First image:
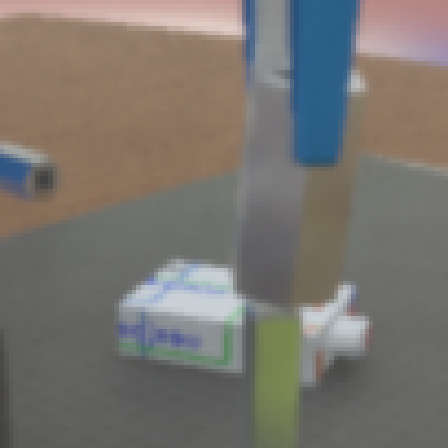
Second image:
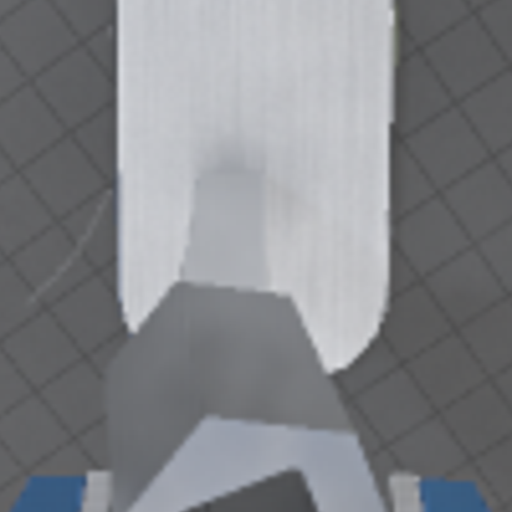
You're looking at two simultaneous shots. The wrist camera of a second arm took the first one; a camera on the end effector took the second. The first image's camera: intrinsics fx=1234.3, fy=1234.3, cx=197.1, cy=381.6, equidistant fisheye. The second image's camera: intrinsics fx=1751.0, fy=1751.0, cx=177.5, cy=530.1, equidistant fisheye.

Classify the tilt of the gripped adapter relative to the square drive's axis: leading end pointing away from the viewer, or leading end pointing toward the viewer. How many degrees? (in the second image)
Away, 3.4°
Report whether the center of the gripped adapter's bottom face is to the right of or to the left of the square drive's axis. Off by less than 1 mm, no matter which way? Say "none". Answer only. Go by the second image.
none
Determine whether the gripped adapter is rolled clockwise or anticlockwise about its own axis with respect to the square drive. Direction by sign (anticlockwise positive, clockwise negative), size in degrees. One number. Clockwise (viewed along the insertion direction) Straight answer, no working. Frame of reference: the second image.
21.7
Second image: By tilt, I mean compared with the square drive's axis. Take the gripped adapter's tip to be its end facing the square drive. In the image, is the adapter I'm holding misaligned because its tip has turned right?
No
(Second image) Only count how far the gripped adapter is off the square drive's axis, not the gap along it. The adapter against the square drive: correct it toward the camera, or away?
away
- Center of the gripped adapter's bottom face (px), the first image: [282, 286]
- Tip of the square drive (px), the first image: [272, 305]
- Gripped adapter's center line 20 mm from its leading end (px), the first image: [295, 186]
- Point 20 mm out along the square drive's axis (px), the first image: [276, 203]
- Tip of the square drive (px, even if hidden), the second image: [219, 387]
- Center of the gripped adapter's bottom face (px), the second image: [218, 383]
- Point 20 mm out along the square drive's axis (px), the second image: [214, 467]
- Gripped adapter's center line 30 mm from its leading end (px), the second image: [247, 495]
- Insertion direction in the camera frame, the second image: [0.04, -0.43, 0.90]
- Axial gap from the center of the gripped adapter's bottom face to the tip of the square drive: 3.7 mm
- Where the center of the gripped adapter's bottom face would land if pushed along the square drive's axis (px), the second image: [219, 369]
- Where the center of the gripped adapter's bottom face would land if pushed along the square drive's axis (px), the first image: [281, 304]
